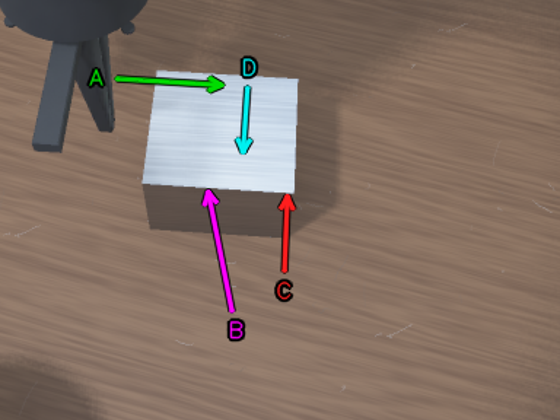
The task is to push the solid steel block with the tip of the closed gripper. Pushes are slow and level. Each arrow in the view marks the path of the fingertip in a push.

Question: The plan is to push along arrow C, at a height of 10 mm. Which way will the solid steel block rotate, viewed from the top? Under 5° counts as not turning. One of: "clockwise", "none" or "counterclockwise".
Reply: counterclockwise

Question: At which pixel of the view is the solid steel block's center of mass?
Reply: (222, 155)

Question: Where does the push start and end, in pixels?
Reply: From (284, 270) to (287, 196)
